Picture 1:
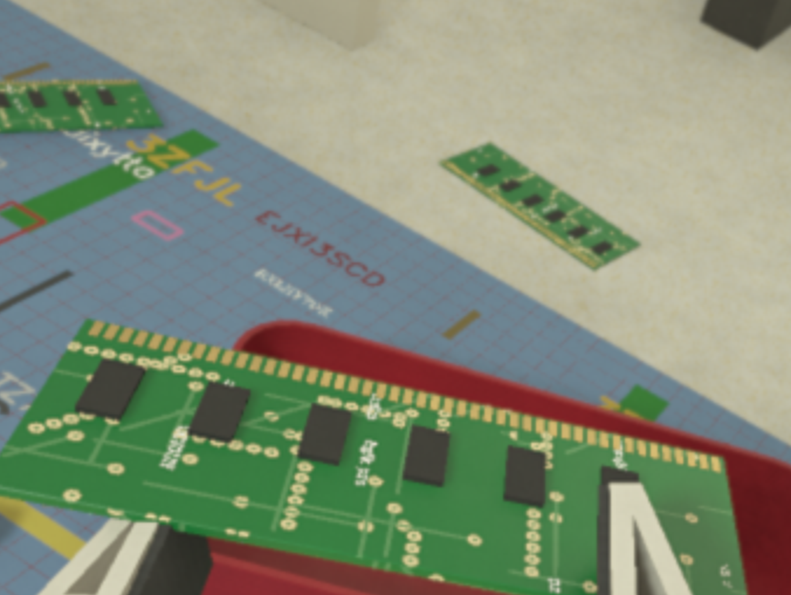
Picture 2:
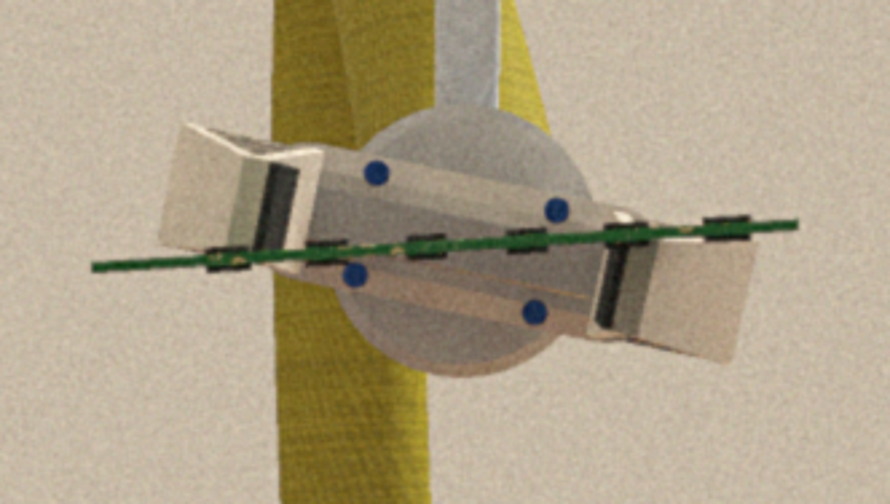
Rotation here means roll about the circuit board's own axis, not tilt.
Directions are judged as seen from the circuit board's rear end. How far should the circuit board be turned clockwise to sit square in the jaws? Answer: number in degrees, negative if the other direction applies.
-15.2
